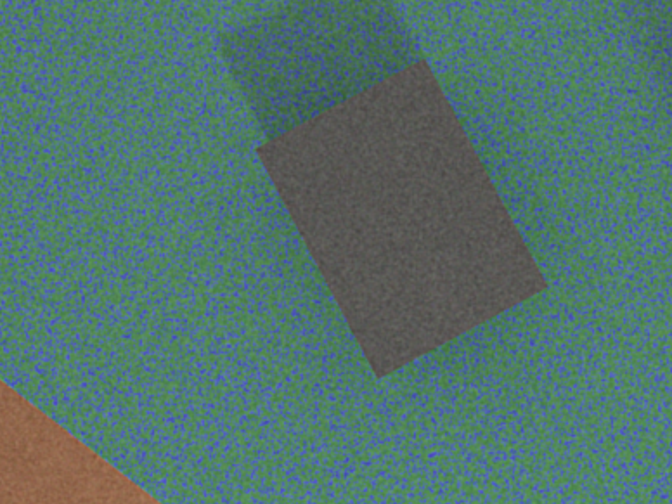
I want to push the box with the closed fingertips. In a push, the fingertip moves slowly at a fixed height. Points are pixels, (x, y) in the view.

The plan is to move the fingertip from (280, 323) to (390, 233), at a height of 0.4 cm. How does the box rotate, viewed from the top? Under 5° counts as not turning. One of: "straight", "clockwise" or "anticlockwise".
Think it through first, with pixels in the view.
In the view, it goes mostly right.
The center of mass is at (402, 218).
The push's line passes through the center of mass.
Pushing right, through the center of mass, slides it with almost no turn.
Answer: straight
